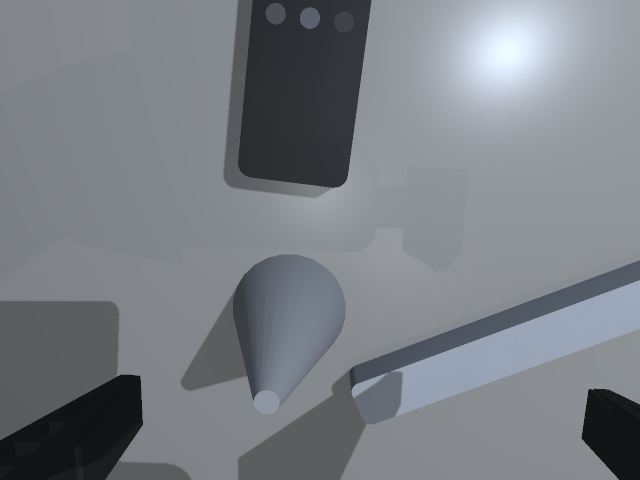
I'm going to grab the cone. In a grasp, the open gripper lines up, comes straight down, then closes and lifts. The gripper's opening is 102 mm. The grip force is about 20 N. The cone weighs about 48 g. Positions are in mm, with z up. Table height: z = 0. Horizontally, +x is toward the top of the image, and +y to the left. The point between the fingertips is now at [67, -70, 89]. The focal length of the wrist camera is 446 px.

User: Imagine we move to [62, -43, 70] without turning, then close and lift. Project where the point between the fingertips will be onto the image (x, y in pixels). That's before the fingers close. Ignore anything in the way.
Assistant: [259, 384]

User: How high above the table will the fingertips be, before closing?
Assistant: 70 mm

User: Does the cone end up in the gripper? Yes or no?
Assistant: Yes
